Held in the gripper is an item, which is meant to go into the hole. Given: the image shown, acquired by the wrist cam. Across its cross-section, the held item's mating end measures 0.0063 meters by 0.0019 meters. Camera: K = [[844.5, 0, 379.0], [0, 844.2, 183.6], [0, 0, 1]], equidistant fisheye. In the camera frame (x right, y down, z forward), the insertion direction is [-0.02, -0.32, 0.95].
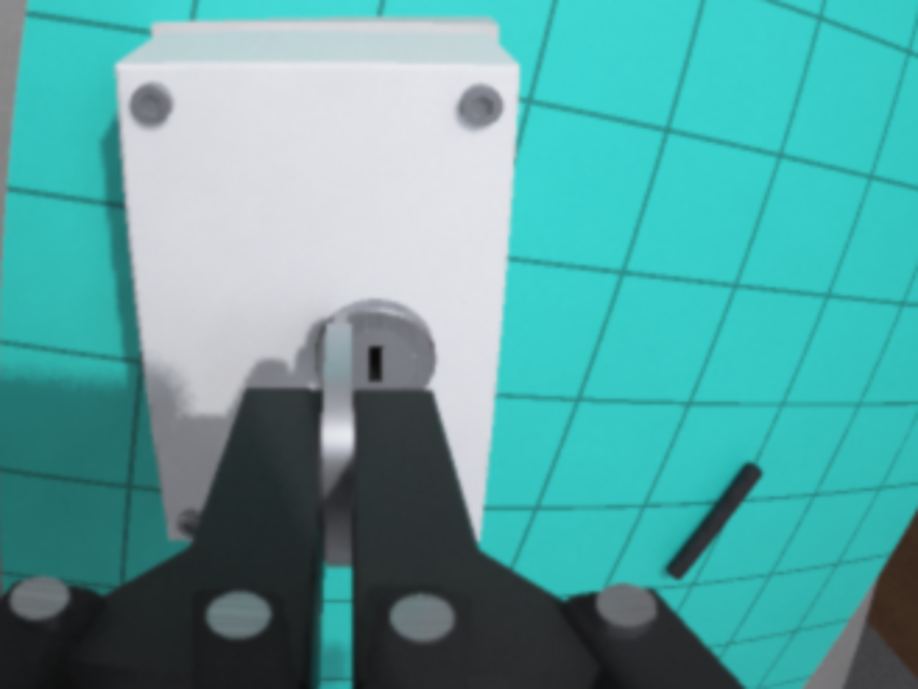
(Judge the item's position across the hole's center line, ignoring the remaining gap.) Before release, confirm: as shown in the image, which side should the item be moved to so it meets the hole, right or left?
Right

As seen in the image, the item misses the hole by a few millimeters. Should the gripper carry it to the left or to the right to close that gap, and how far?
To the right, 5 mm

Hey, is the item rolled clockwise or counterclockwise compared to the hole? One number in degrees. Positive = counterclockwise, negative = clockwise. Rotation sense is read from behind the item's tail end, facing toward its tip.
0.0

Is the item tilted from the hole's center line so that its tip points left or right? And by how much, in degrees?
left, 0.6°

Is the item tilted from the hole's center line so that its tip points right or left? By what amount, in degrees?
left, 0.6°

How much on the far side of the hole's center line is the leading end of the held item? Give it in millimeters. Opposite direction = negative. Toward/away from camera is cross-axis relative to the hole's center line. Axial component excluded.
-9

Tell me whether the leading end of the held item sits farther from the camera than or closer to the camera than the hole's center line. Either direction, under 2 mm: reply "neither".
closer

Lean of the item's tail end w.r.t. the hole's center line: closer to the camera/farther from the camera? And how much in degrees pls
0.0°
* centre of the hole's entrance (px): (375, 363)
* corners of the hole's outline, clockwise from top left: (369, 345), (383, 345), (382, 381), (368, 381)
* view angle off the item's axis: 27.9°
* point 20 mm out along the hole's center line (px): (378, 440)
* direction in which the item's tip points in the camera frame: [-0.03, -0.32, 0.95]
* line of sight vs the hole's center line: 31.1°
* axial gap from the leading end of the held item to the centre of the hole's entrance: 2 mm
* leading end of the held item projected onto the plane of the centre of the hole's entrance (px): (341, 311)
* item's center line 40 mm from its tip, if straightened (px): (334, 491)
